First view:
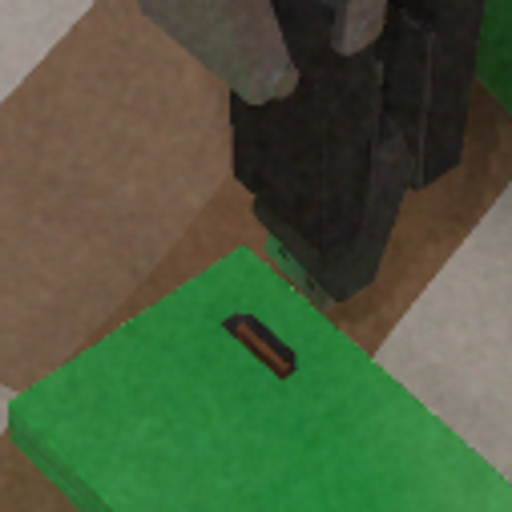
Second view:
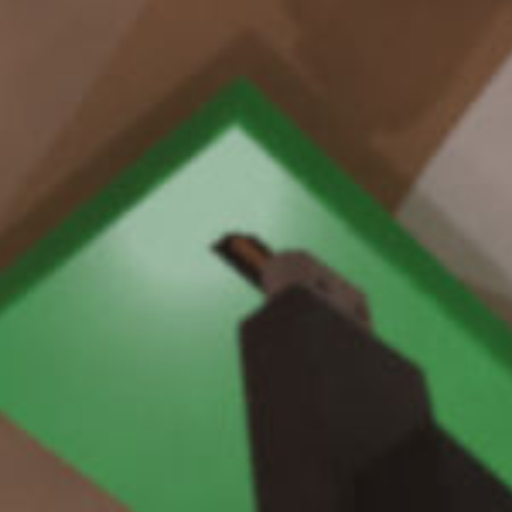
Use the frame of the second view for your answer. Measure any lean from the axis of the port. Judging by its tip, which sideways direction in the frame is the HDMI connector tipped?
Left
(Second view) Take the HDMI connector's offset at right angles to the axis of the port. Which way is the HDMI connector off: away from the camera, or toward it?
toward
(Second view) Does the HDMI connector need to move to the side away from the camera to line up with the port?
Yes
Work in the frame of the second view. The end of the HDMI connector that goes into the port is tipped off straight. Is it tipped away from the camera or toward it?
toward
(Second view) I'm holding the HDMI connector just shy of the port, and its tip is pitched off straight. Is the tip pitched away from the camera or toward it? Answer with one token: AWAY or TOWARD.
TOWARD
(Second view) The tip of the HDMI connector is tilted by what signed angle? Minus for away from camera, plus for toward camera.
+8°
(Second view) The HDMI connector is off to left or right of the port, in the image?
Right
